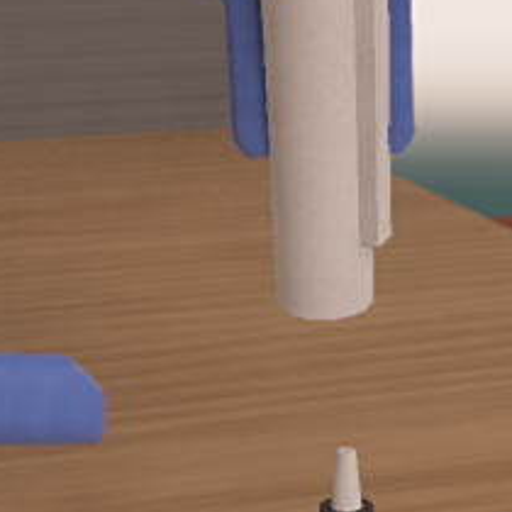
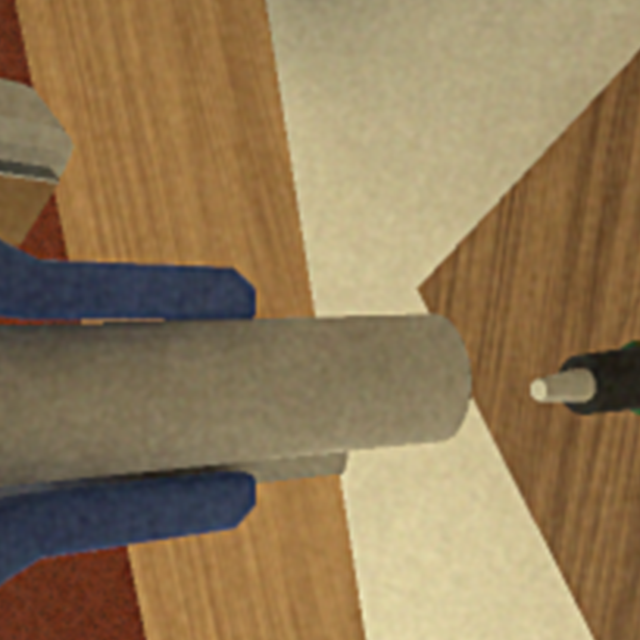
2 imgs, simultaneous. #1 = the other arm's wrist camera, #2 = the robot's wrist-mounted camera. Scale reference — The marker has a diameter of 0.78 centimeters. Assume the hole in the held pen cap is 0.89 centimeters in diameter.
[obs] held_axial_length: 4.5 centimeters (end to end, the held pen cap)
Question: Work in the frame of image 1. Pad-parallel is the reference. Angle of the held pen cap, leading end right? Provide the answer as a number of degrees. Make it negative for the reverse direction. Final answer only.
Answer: -1
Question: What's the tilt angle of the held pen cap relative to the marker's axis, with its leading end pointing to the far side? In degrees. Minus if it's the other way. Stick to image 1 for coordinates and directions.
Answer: 12
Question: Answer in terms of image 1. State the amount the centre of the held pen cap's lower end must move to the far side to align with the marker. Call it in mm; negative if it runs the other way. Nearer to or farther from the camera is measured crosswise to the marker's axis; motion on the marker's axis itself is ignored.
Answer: -3.6
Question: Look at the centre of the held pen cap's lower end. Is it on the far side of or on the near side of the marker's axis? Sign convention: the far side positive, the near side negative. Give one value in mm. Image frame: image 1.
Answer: 3.6
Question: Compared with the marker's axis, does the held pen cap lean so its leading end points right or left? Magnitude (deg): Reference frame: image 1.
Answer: Right, 1°
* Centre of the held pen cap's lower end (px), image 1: (325, 300)
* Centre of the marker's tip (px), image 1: (346, 450)
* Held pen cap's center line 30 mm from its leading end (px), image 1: (317, 68)
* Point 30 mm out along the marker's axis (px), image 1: (345, 218)
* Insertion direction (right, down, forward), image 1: [0.02, 0.95, 0.31]
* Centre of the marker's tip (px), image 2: (538, 390)
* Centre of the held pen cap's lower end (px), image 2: (436, 377)
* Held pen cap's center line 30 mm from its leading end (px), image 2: (120, 397)
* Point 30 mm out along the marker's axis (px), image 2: (322, 416)
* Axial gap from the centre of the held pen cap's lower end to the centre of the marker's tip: 18.8 mm
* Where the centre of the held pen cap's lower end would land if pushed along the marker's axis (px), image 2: (562, 365)
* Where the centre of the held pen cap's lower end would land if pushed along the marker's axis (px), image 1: (326, 441)
